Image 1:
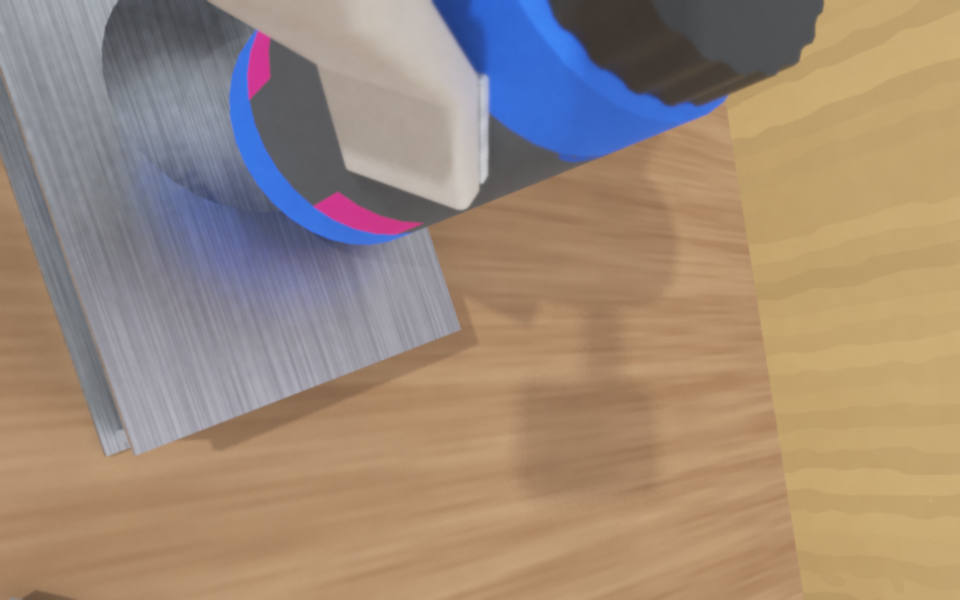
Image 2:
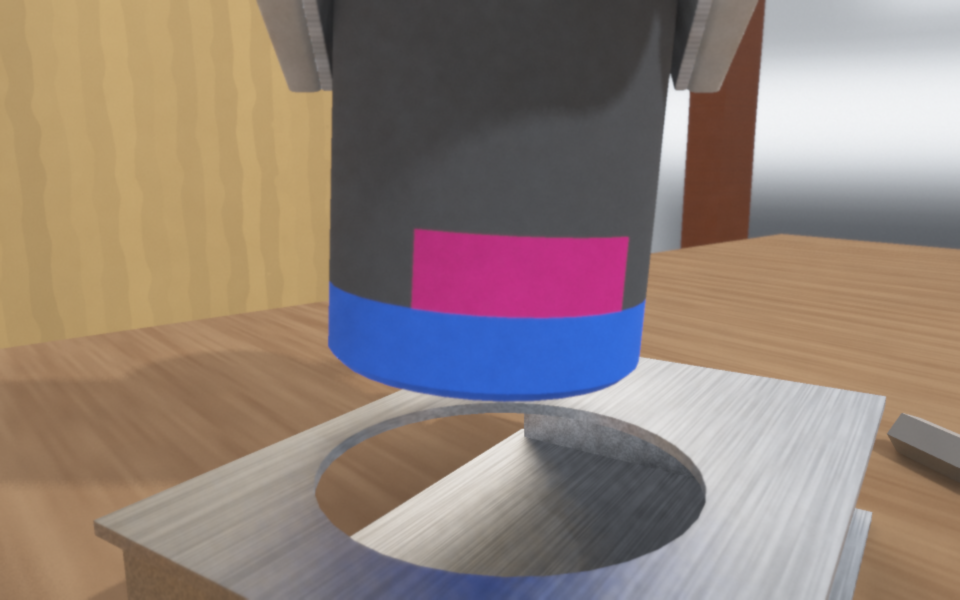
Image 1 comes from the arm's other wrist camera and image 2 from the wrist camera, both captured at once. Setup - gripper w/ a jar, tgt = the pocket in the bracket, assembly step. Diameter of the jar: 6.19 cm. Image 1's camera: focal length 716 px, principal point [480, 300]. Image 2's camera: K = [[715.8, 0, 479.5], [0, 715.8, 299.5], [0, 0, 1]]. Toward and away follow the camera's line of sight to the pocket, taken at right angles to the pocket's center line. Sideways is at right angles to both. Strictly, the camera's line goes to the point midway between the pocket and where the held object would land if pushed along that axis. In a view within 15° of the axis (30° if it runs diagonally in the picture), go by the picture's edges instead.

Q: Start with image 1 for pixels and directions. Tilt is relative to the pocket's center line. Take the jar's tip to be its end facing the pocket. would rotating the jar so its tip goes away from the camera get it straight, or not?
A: no

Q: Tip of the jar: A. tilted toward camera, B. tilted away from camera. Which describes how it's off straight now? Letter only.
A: B

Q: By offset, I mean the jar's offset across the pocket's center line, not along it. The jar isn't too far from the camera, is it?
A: Yes, it is.

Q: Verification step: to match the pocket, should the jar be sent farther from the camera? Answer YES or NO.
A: NO
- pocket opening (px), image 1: [244, 86]
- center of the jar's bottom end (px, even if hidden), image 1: [348, 128]
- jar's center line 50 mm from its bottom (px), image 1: [458, 48]
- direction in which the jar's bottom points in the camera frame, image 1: [-0.59, 0.13, 0.80]
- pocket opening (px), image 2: [508, 467]
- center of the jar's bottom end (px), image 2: [482, 352]
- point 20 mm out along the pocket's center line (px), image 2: [509, 356]
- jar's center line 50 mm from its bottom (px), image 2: [498, 98]
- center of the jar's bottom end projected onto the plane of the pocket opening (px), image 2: [482, 416]
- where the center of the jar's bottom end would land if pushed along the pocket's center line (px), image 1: [324, 146]

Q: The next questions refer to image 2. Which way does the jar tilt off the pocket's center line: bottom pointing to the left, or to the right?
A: left

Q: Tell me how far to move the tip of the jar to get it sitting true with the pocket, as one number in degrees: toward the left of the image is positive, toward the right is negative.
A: -3.4°
